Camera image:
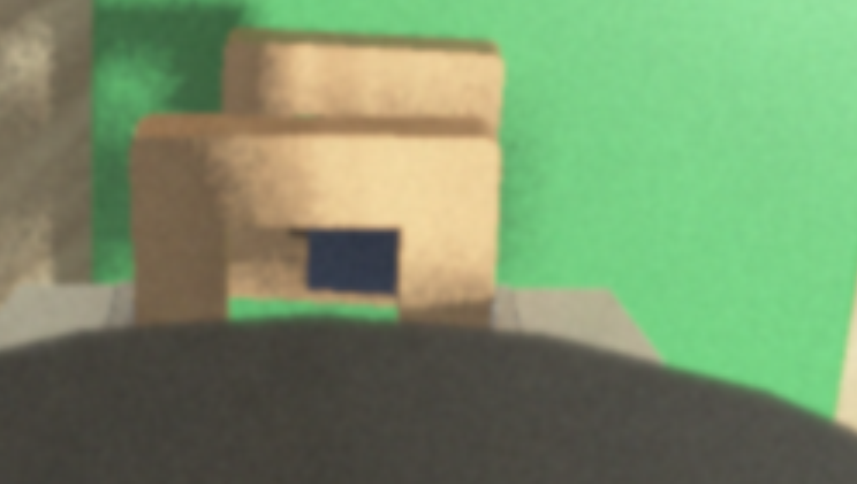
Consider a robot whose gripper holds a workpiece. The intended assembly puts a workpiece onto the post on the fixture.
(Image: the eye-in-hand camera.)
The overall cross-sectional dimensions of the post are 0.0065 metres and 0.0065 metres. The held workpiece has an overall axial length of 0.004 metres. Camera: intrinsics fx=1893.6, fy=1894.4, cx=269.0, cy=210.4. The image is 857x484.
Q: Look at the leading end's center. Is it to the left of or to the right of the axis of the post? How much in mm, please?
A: 2 mm left
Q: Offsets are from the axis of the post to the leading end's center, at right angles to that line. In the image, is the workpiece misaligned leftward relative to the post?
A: Yes
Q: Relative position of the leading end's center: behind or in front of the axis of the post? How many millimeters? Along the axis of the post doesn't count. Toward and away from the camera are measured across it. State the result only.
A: 5 mm in front
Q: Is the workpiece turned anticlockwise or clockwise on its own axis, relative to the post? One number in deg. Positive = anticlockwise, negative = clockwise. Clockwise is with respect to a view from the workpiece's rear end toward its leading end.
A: 2
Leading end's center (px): (313, 279)
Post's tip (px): (352, 252)
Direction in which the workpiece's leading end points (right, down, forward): [0.02, -0.35, 0.94]
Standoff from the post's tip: 17 mm
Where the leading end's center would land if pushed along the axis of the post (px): (323, 181)
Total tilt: 2°
